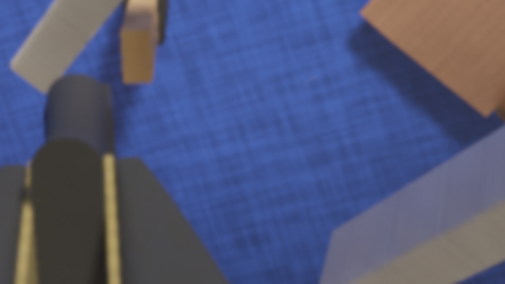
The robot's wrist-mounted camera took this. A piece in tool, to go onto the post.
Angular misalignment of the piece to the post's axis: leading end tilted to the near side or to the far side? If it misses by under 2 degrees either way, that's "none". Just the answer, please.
Far side
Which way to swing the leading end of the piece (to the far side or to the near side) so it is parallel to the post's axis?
Near side
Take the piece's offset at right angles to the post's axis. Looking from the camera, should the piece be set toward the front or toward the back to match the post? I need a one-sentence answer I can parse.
It should be set toward the front.
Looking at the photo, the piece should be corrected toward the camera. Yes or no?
Yes
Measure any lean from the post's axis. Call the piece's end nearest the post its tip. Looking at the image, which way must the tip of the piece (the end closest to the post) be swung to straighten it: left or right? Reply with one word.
right
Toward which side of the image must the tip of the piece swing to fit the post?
Right
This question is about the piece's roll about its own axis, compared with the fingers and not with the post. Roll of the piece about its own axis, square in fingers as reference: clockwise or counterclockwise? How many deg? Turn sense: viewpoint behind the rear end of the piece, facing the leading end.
0 degrees
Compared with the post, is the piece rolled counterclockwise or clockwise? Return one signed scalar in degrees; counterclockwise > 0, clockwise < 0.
1
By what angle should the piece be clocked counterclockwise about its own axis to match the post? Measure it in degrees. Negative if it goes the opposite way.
-1
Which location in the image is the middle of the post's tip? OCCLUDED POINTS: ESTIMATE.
(136, 56)
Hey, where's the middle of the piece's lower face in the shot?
(82, 130)
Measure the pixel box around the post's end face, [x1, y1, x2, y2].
[120, 29, 152, 83]
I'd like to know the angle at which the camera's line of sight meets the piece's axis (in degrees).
23
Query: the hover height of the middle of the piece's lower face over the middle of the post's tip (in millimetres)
28
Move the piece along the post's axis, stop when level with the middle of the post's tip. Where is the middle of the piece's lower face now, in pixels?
(103, 59)
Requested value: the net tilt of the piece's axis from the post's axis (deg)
6
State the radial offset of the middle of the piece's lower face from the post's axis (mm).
6
